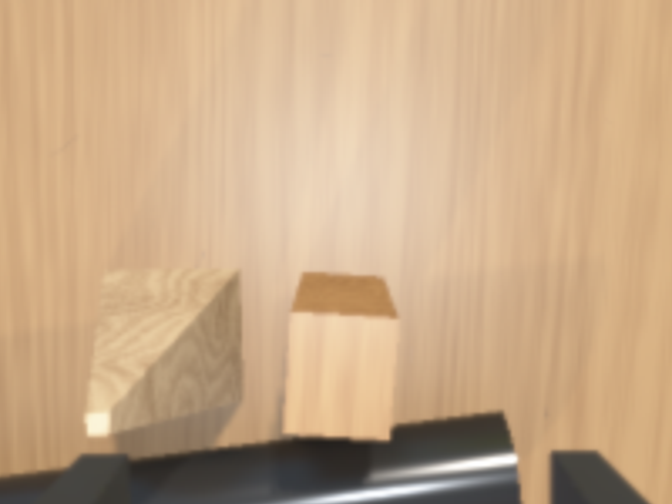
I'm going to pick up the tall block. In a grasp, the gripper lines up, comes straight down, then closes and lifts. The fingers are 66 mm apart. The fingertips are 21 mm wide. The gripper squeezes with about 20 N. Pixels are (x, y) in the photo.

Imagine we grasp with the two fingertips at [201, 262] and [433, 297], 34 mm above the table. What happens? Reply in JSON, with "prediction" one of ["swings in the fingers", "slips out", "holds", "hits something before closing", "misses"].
{"prediction": "holds"}
